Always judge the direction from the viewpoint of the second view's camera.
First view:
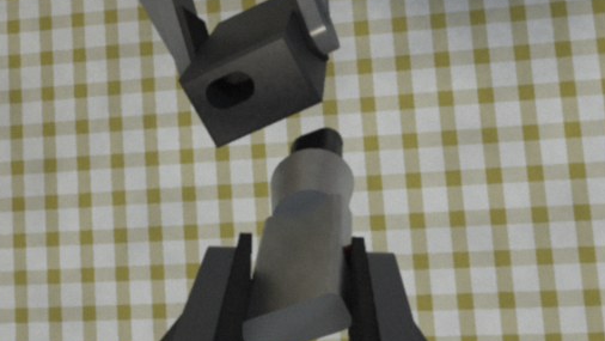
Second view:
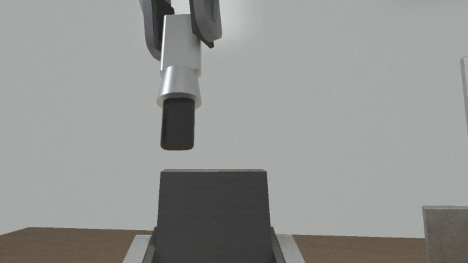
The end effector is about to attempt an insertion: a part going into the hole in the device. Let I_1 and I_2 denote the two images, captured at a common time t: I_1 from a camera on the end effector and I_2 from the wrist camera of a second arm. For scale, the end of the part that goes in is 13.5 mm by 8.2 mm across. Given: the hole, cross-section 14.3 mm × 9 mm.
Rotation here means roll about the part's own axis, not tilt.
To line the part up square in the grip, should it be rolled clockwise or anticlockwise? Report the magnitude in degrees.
25.9° anticlockwise
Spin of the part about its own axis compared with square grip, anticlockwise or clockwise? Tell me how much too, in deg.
25.9° clockwise
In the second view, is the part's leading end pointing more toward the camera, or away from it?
Toward
